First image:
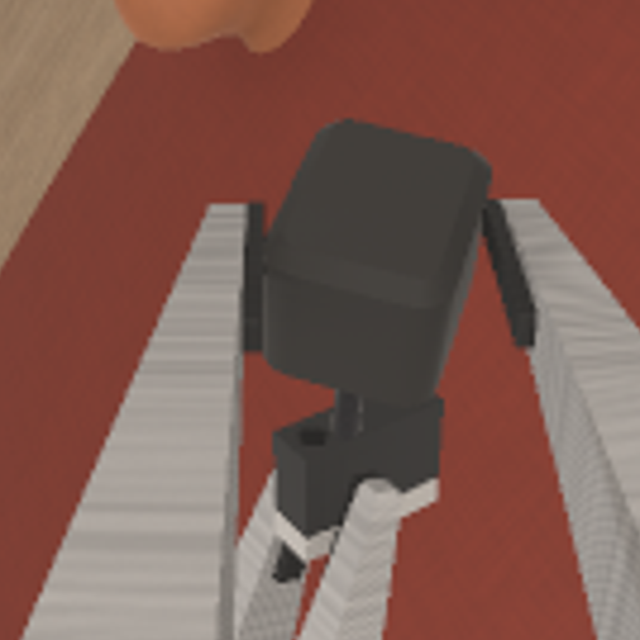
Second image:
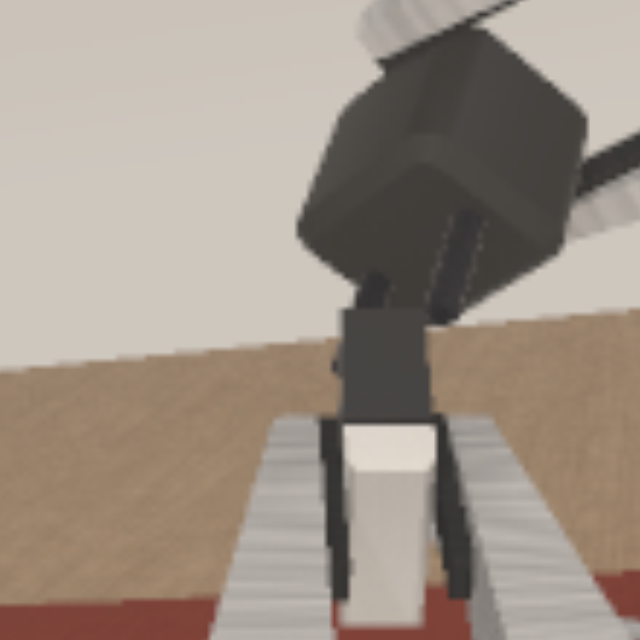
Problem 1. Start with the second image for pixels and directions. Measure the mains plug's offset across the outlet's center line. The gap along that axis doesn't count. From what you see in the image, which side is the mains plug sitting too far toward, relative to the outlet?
The right
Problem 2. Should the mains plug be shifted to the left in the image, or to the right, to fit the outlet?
It should be shifted to the left.
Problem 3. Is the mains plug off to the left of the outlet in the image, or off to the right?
It's off to the right.
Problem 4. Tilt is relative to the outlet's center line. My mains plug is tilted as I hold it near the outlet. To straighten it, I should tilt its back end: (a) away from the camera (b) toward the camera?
a
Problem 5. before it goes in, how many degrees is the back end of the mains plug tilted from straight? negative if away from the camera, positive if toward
+8°
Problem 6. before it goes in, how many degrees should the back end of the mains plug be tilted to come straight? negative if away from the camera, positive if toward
-8°
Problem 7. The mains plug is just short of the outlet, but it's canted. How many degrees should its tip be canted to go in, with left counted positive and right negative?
-17°
